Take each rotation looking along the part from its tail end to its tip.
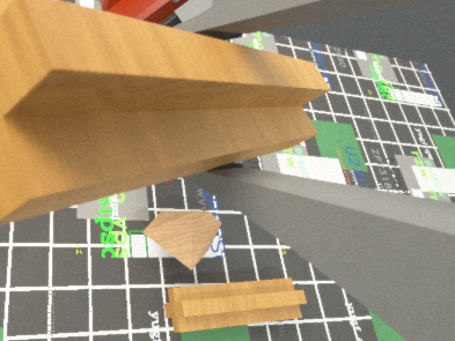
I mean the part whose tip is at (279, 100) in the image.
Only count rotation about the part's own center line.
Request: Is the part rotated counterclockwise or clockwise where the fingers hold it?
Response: counterclockwise
